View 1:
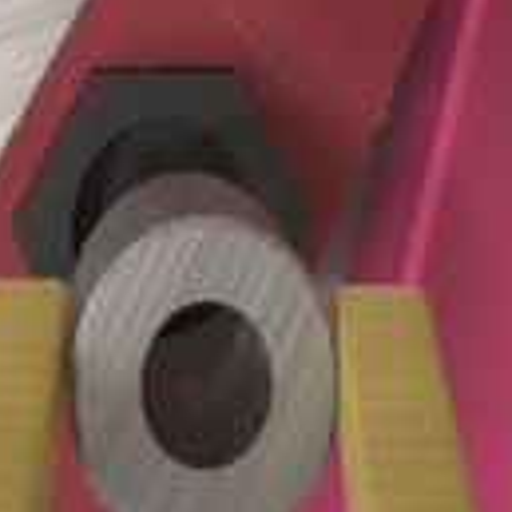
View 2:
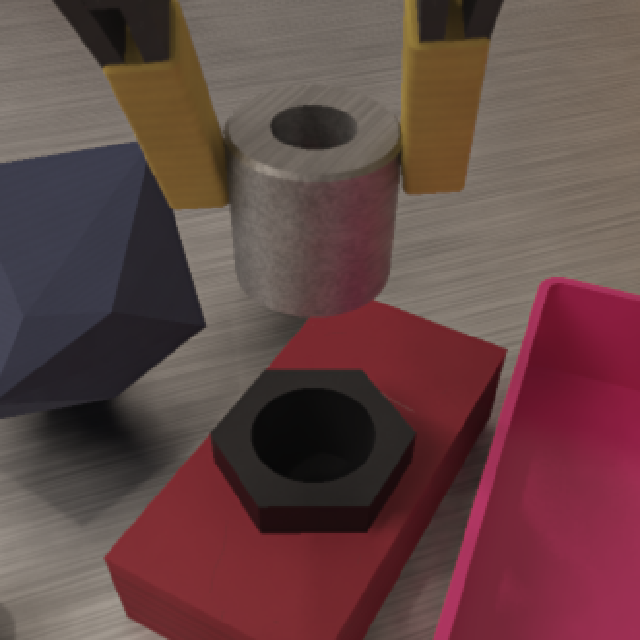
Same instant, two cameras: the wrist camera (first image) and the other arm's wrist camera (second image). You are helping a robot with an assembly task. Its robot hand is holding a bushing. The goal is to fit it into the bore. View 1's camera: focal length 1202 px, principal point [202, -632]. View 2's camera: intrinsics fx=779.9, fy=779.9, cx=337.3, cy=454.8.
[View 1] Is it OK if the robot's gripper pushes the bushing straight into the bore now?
Yes. It's lined up and straight, so guide it straight in.
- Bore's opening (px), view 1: [162, 223]
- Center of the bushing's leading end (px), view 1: [184, 309]
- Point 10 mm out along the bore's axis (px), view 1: [166, 239]
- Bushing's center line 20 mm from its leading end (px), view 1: [202, 367]
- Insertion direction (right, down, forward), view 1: [-0.09, 0.42, 0.90]
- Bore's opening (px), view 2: [313, 432]
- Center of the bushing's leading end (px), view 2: [312, 265]
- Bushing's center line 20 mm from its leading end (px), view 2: [313, 156]
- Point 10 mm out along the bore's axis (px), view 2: [313, 400]
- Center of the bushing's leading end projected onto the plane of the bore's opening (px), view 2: [313, 433]
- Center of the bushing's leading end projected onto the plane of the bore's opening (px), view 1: [161, 224]
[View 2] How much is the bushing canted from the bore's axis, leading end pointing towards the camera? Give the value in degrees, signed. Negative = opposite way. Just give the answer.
0.0
